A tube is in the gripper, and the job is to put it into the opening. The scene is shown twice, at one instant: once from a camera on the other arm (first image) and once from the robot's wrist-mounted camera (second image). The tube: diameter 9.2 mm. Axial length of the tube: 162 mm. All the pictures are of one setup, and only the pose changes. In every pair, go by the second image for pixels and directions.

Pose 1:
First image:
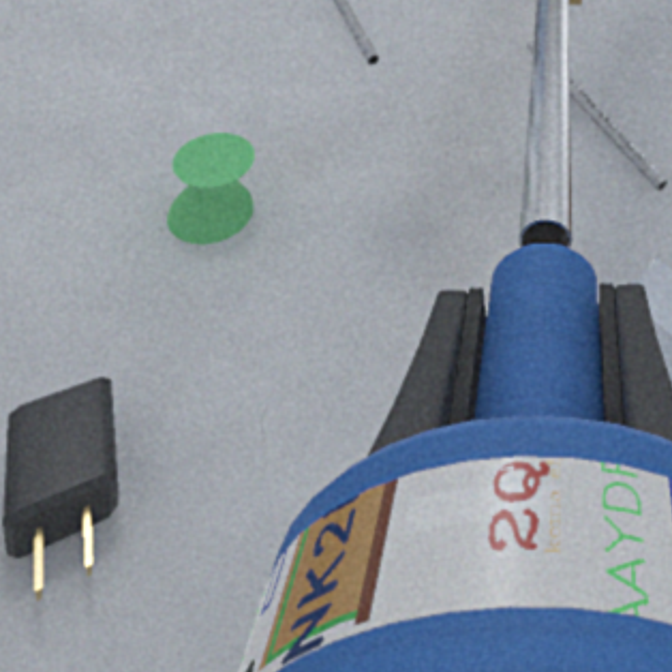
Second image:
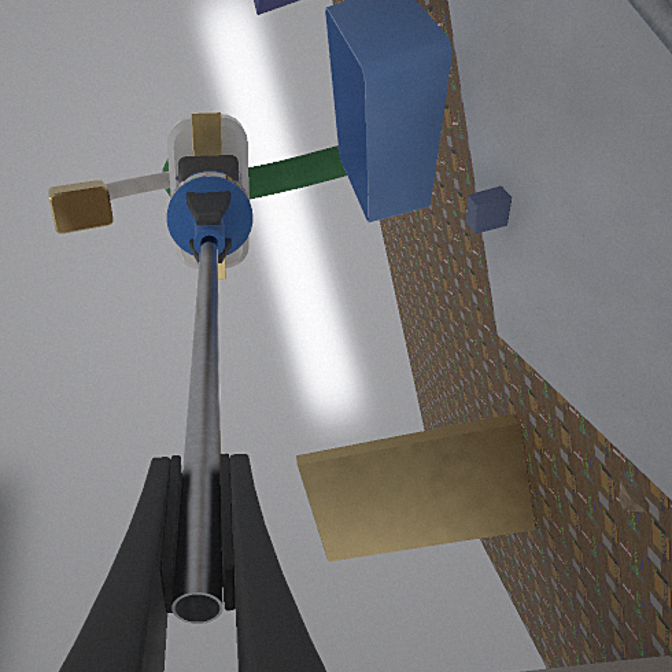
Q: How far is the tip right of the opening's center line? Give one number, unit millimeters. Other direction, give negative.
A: -0.2
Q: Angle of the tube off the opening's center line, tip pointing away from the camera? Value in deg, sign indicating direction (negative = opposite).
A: 0
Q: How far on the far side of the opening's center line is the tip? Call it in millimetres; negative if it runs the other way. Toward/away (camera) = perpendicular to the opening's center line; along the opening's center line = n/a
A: 0.0
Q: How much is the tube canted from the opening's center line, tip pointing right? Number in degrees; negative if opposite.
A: 0
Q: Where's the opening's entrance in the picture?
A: (209, 244)
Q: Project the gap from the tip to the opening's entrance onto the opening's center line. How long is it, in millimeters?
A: 8.4 mm

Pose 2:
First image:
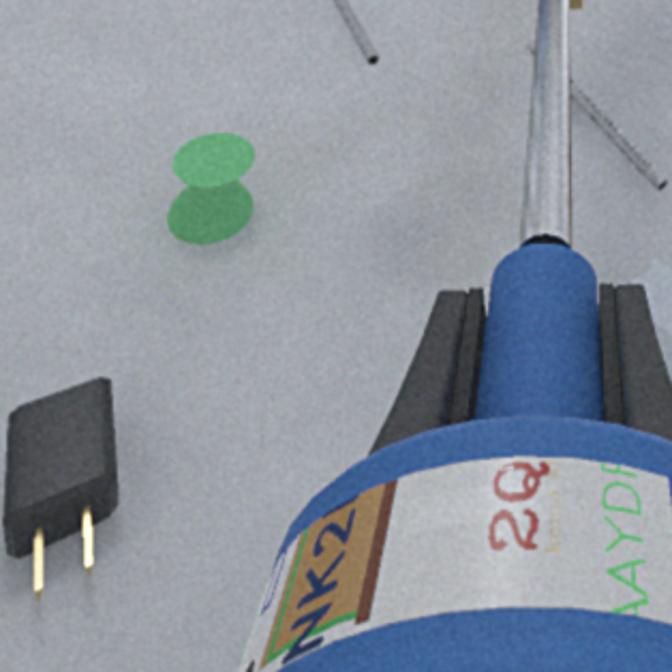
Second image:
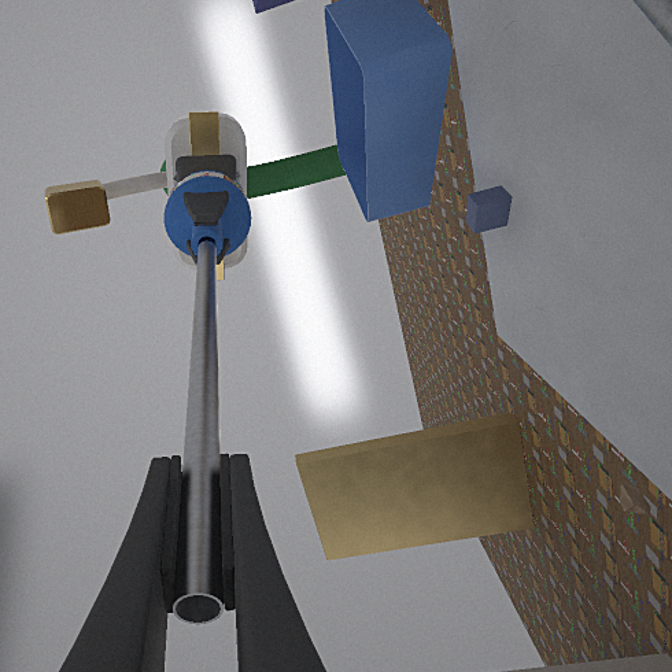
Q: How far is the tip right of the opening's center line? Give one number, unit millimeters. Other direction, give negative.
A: 0.0
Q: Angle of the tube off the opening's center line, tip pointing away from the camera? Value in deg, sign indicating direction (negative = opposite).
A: 0
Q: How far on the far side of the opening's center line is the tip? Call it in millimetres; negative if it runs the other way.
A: 0.0
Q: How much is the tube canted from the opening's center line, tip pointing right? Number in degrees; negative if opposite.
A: 0
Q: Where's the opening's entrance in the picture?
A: (207, 244)
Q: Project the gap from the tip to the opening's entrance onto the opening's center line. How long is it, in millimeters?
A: 5.5 mm

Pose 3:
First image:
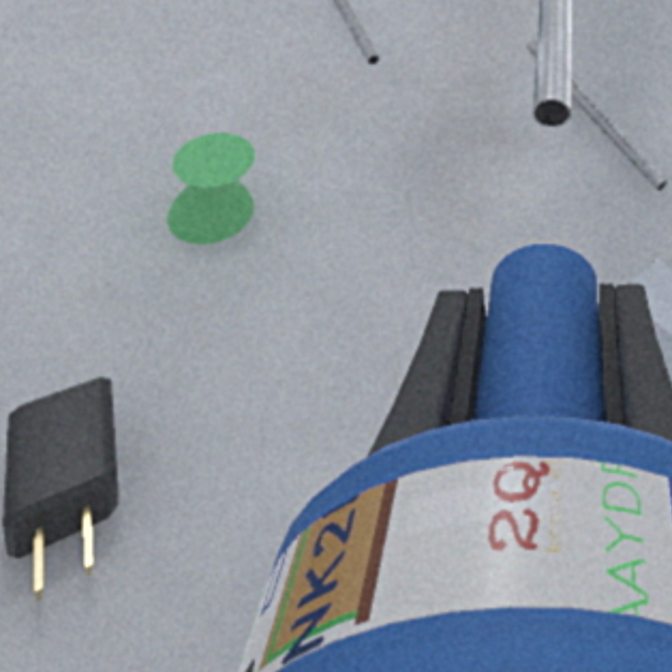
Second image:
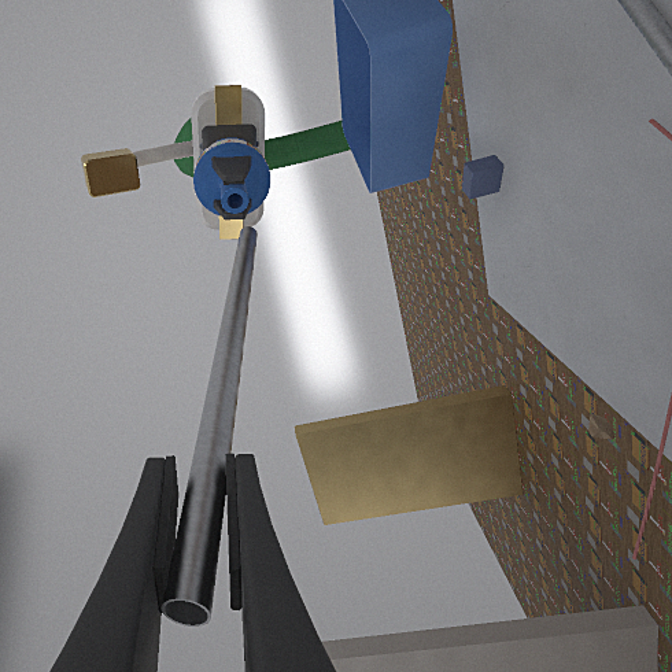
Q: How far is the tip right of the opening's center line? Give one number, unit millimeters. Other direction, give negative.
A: 4.3
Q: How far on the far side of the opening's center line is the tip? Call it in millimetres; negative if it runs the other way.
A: 0.8
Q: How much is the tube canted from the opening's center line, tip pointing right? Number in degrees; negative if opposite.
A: 9
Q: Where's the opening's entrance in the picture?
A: (235, 201)
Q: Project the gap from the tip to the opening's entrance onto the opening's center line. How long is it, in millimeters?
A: 50.2 mm

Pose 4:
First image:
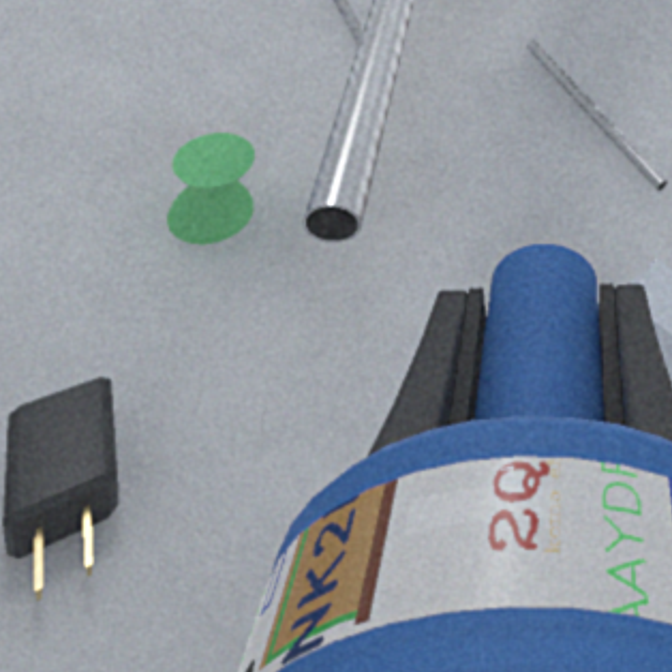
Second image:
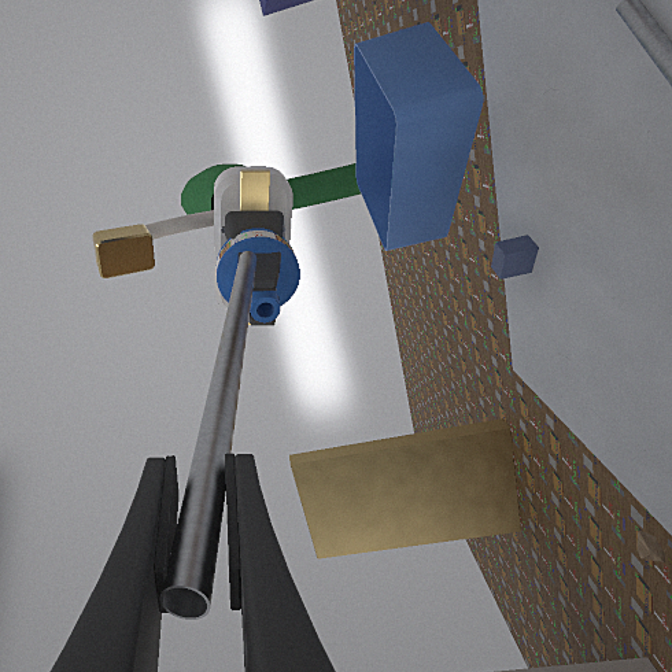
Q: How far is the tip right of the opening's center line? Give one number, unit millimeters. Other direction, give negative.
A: -3.8
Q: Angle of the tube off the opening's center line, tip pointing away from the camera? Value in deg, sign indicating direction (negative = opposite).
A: 5
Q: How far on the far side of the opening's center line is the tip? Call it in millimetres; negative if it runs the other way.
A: -34.6
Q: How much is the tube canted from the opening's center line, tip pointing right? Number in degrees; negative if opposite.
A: 8
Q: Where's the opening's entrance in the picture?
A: (265, 310)
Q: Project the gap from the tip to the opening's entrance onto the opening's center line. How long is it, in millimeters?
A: 2.8 mm

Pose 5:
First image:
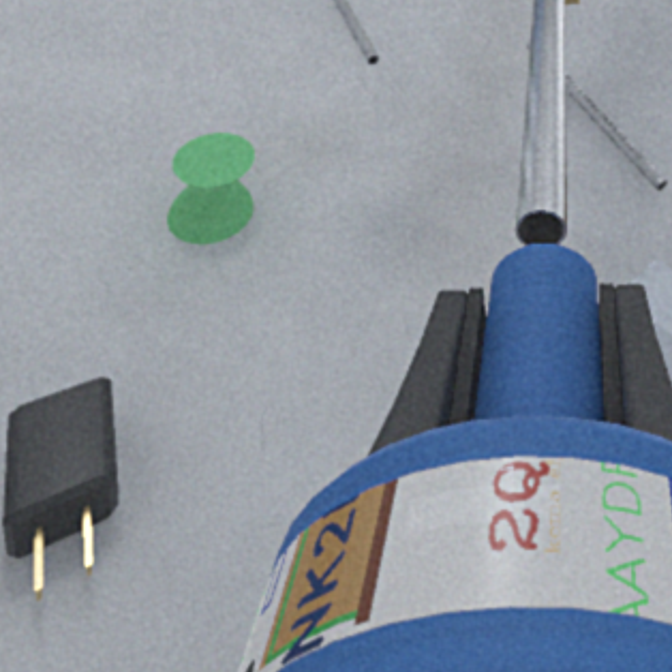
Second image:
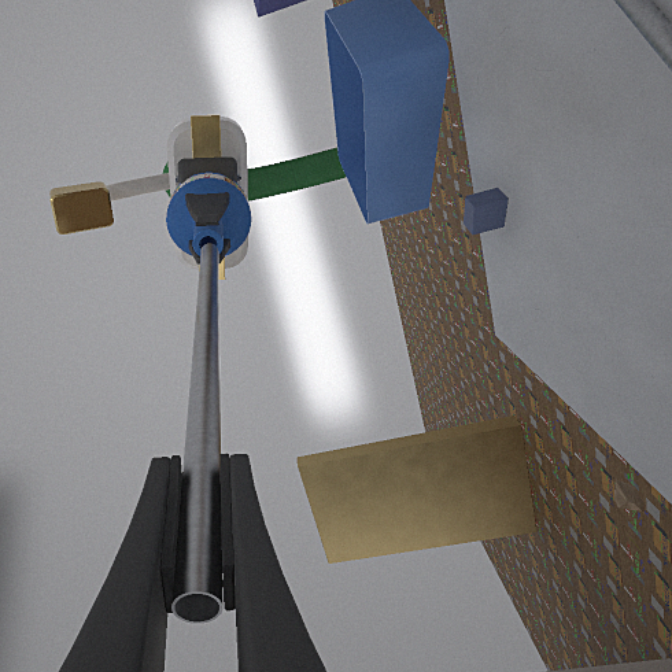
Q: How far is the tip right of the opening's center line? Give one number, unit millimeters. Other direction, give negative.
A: 0.9
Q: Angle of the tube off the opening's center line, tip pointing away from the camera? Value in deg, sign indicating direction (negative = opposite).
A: 0
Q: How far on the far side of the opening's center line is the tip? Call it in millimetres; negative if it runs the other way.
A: -1.0
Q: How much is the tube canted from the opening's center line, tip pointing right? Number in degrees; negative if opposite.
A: 0
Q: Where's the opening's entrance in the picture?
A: (208, 244)
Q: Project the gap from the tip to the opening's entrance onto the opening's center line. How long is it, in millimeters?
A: 11.8 mm
